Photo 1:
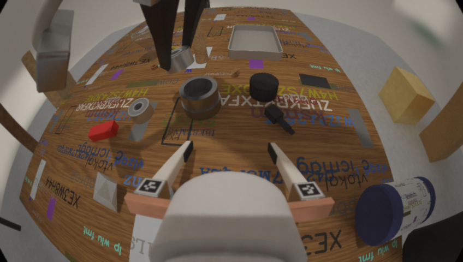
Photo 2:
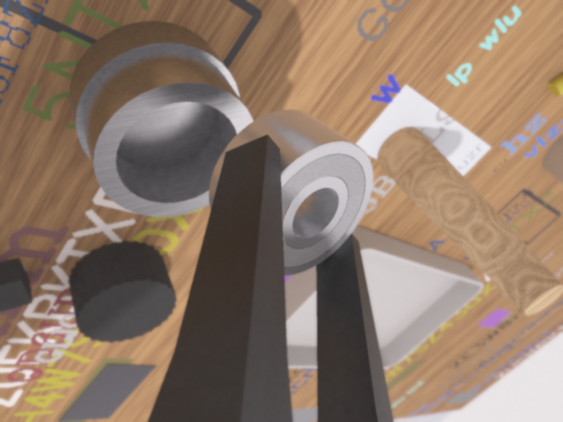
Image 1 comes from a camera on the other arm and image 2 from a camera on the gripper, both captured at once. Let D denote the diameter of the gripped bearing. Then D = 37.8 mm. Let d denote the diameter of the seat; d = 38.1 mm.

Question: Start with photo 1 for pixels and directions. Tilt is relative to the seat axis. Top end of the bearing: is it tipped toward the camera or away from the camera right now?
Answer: away
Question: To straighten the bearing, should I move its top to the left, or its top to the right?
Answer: Top to the right
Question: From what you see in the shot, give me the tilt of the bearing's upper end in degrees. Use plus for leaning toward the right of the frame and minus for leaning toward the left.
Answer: -9°
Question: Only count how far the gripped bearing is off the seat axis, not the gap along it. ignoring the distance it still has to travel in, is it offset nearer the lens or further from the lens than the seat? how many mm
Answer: further from the lens, 14.7 mm
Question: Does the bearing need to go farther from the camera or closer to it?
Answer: Closer to the camera, by 14.7 mm.
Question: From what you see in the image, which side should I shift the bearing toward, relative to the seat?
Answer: The right
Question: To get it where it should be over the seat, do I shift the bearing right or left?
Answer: right
